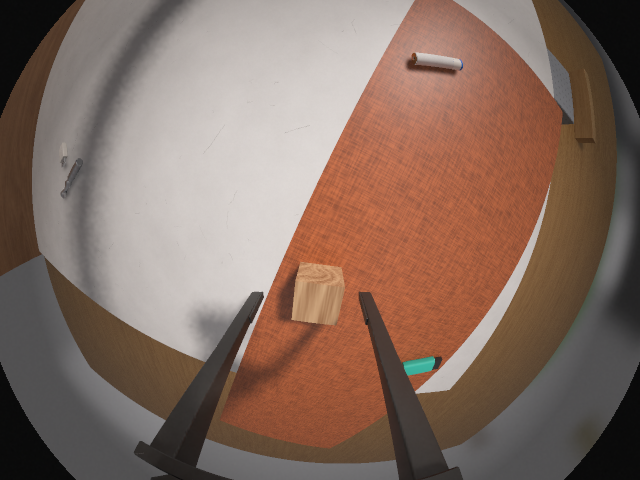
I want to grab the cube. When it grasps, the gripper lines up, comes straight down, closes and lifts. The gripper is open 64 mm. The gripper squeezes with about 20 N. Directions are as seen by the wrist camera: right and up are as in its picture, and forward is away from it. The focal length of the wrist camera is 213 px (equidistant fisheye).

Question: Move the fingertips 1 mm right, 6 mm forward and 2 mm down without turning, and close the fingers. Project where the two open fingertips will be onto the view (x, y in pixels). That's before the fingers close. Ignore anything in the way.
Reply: (266, 295) and (358, 295)

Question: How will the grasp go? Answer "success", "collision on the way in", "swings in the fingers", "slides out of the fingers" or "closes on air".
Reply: success
